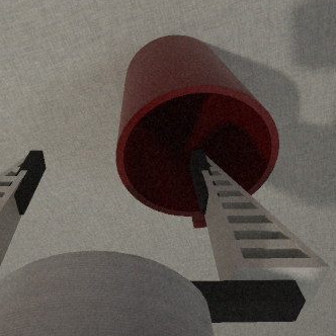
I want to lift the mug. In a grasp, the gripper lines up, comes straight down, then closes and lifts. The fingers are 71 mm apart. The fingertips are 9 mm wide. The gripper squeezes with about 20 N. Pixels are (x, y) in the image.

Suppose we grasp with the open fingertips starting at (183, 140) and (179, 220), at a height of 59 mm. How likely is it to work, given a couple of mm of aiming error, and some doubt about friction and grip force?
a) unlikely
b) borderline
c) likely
c
